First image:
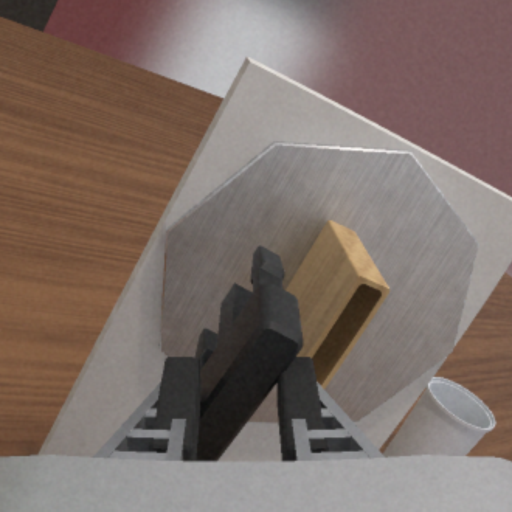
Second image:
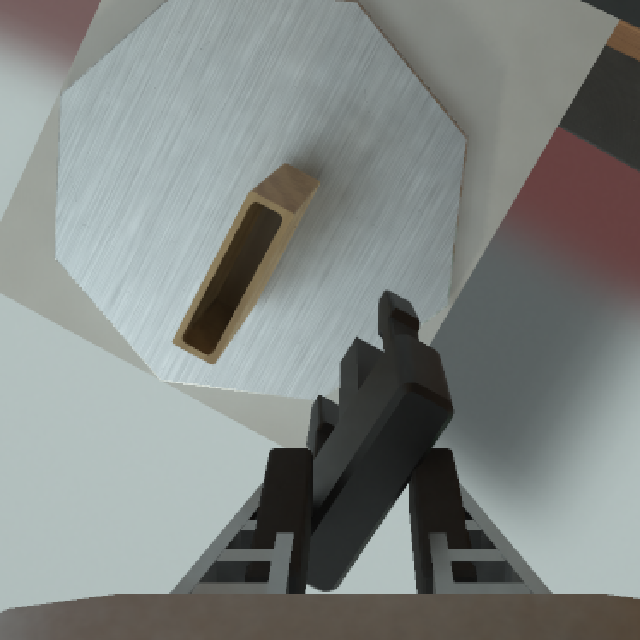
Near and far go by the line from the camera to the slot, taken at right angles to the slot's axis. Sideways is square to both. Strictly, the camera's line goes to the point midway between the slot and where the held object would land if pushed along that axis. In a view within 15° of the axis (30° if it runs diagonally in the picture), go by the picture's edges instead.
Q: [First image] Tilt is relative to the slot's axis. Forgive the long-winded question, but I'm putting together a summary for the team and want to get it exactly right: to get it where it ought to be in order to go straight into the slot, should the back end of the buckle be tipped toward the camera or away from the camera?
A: Away
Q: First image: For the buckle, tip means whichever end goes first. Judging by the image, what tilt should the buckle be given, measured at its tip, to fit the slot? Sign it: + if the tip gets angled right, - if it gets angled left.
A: -5°
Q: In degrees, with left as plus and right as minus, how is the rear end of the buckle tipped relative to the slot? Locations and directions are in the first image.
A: +5°
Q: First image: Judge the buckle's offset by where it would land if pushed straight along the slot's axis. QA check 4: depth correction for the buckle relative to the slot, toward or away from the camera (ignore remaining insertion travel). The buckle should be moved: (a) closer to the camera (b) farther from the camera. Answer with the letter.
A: b
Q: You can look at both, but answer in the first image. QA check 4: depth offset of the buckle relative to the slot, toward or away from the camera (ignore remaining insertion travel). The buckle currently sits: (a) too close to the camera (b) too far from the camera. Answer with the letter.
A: a
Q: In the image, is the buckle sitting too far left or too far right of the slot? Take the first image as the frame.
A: Left
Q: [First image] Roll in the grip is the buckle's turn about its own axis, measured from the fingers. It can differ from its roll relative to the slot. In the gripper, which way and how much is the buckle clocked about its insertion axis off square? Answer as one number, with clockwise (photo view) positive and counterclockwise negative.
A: 31°
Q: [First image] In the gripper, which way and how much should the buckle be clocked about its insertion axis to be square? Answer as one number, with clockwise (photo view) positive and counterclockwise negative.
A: -31°
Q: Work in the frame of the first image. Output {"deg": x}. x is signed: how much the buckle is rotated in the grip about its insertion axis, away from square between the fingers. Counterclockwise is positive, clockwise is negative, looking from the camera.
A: {"deg": -31}
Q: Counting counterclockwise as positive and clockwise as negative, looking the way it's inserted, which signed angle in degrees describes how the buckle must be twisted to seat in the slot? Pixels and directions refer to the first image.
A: 3°
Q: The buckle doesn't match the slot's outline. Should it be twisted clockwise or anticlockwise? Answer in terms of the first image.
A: anticlockwise
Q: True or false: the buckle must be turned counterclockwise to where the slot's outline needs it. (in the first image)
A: True
